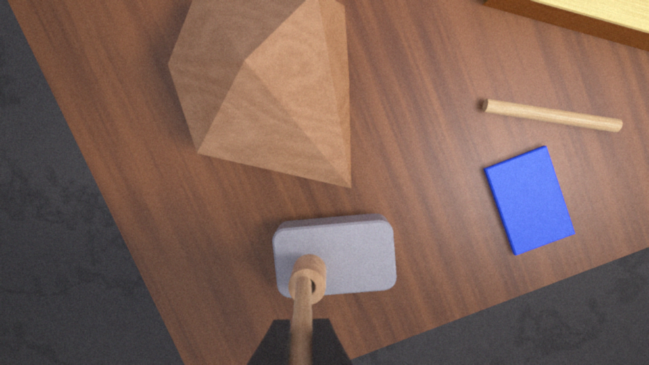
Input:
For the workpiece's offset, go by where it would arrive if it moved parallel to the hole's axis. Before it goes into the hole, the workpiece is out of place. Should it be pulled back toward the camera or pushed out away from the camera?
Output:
Pushed out
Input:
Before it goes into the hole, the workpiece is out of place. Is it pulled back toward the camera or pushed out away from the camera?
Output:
Pulled back
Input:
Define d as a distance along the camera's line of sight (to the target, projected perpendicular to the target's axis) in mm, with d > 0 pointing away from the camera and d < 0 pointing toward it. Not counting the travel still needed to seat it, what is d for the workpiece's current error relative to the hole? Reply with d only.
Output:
-1.7
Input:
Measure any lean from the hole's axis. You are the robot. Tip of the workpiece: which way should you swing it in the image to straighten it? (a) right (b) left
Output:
a
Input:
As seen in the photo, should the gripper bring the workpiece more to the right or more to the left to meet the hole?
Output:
It should bring it more to the right.
